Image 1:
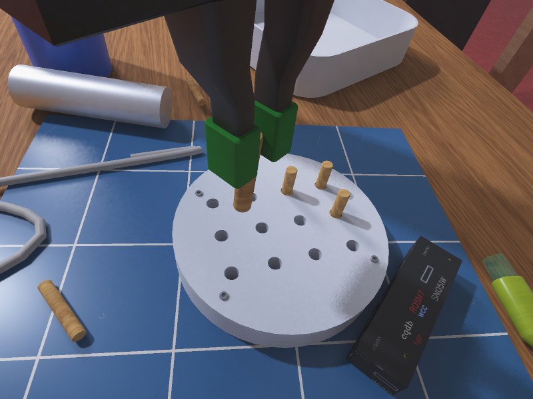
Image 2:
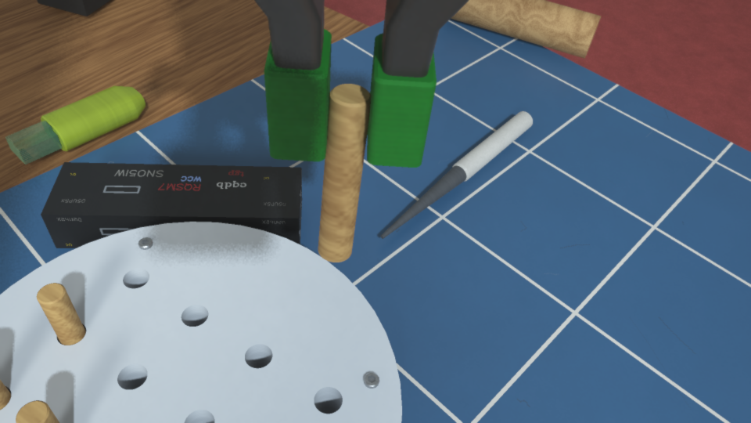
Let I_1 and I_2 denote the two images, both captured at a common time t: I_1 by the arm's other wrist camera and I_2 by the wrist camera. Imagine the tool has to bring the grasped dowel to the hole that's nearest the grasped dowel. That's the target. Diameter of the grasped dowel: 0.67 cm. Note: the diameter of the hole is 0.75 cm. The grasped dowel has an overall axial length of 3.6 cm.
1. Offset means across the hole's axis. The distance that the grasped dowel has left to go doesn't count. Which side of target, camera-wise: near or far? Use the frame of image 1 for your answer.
Near.

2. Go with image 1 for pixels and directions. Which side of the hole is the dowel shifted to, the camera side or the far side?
The camera side, 1.8 mm.

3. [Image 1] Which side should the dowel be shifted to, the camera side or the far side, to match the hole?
The far side, 1.8 mm.

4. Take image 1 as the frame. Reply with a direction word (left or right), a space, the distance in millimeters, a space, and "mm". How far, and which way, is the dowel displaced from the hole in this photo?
right 2.3 mm

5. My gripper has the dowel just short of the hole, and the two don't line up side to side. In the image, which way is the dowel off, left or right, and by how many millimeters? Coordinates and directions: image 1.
Right, 2.3 mm

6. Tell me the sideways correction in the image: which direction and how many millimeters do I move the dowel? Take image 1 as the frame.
Left, 2.3 mm

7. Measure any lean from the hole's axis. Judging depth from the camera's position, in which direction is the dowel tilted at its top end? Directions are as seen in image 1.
Toward the camera's position

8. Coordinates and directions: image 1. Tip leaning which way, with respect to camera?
Away from the camera.
